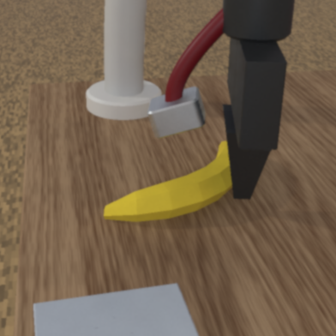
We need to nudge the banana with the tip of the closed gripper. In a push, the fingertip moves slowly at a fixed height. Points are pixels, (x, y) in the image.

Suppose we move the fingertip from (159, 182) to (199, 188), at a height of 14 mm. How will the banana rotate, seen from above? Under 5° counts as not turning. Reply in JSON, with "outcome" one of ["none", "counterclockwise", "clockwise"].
{"outcome": "counterclockwise"}
